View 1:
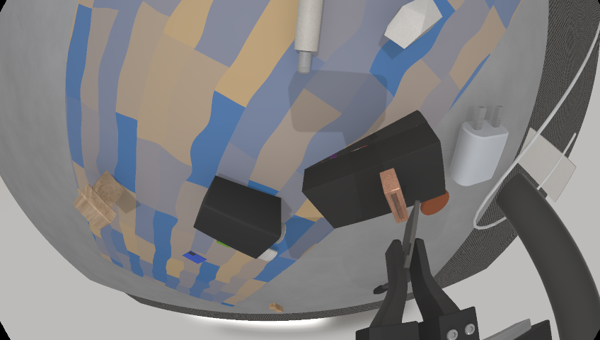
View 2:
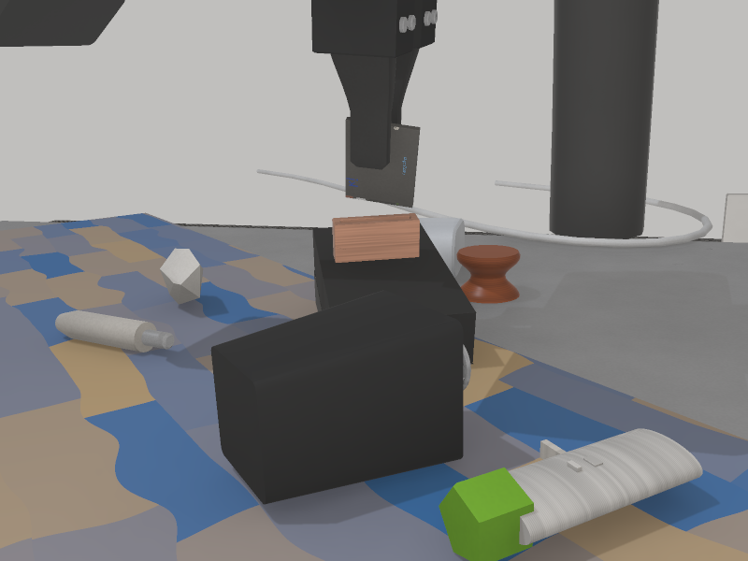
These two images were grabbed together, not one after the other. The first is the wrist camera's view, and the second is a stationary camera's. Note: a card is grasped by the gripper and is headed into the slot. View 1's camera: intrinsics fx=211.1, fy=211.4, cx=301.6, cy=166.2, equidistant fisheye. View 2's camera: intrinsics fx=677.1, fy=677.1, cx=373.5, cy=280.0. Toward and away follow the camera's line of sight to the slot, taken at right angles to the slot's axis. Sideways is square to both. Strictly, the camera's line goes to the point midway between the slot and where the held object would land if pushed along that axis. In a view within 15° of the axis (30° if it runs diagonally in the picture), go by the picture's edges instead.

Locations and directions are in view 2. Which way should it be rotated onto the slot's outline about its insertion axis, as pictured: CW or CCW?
CCW
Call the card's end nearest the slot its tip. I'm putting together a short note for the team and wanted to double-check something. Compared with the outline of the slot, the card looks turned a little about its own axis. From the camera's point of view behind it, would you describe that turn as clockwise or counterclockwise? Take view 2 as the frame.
Clockwise
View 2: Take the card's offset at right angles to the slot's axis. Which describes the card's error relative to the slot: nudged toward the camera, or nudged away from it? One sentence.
It's nudged away from the camera.
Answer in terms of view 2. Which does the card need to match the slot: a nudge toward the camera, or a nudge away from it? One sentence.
It needs a nudge toward the camera.
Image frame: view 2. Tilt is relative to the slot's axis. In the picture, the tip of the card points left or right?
left
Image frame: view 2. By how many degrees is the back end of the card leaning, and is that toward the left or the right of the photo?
2°, toward the right.
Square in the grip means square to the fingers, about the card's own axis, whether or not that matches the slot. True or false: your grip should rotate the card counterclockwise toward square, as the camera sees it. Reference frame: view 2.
False
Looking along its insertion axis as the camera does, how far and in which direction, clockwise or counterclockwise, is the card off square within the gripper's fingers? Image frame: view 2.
It's 9° counterclockwise off square in the fingers.
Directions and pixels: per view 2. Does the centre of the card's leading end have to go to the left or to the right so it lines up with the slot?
Left
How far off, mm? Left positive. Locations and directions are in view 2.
-1.2 mm
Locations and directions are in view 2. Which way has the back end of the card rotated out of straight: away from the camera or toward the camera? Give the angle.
Toward the camera, 21°
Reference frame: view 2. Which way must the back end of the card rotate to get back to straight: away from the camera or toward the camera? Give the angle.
Away from the camera, 21°
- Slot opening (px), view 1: (398, 208)
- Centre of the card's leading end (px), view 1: (412, 213)
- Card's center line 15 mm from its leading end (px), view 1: (408, 240)
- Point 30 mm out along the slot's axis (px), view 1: (409, 262)
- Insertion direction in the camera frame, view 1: [0.09, -0.67, 0.74]
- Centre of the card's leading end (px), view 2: (379, 201)
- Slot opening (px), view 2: (375, 219)
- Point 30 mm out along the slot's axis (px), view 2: (375, 132)
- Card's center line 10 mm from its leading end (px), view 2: (380, 178)
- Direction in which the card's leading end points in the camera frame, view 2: [-0.03, 0.69, 0.72]
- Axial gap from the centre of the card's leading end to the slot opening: 4.2 mm
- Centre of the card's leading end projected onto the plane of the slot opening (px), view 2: (379, 212)
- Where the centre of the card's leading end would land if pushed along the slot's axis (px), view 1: (410, 206)
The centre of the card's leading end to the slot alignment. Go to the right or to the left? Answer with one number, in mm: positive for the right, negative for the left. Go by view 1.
-6.5
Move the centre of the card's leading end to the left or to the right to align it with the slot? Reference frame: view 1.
Left
